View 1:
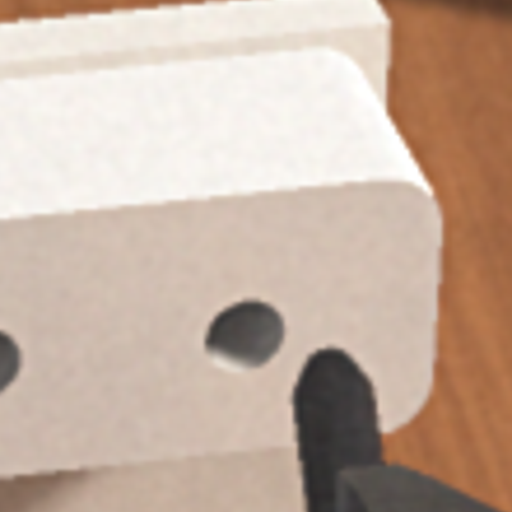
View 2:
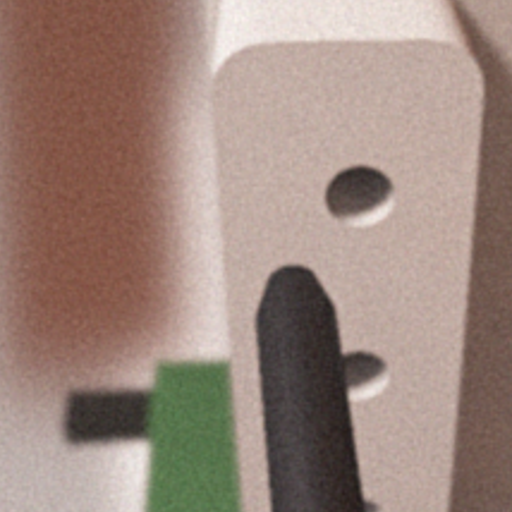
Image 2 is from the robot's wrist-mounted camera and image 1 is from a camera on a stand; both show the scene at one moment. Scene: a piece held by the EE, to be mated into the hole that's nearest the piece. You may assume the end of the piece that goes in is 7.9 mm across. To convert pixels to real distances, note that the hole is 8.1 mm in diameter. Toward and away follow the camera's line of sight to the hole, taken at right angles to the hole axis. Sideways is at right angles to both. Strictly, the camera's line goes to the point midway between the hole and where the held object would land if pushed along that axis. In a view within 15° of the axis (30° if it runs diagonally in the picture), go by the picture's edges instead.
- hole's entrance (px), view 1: (245, 336)
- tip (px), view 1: (329, 369)
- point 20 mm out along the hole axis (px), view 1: (298, 439)
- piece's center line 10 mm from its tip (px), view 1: (337, 428)
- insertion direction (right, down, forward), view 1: [-0.16, -0.54, 0.83]
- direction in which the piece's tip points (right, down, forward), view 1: [0.03, -0.60, 0.80]
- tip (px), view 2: (292, 282)
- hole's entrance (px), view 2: (359, 196)
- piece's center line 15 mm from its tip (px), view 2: (305, 400)
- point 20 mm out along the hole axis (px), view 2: (372, 295)
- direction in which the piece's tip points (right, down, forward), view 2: [-0.11, -0.82, 0.56]
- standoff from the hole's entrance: 20.8 mm
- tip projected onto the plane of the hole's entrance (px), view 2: (289, 179)
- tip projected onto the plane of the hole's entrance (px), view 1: (272, 263)
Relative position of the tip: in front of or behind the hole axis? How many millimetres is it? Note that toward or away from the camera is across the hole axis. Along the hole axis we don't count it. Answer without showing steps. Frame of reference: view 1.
6.2 mm in front
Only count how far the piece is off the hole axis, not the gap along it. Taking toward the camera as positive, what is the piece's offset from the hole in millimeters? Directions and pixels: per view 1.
6.2 mm
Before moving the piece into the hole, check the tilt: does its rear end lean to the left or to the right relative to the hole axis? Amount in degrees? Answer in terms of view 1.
11° left
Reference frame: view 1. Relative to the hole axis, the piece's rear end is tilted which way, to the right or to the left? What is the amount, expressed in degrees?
11° left
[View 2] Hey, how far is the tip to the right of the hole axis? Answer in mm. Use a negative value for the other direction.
-7.9
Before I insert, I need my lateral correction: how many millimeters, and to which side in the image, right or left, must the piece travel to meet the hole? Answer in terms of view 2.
7.9 mm, right
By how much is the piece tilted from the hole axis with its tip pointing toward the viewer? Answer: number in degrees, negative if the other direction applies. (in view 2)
11
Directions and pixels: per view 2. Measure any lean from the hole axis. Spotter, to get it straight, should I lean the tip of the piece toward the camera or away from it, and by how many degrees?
Away from the camera, 11°
